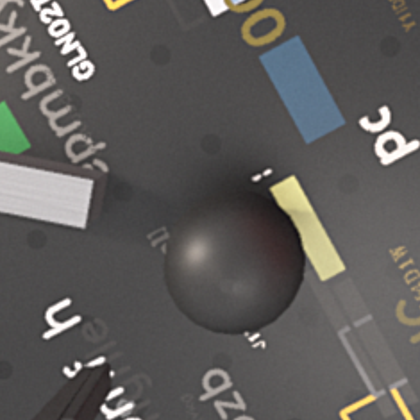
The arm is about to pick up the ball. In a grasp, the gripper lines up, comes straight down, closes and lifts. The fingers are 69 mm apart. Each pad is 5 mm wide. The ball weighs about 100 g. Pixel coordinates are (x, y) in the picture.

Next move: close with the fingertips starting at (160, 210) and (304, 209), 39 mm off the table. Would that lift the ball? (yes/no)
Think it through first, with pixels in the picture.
Way in: clear.
The fingers overlap it by 19 mm from their tips.
They meet a corner or a slope.
That's too steep for friction to hold.
Answer: no
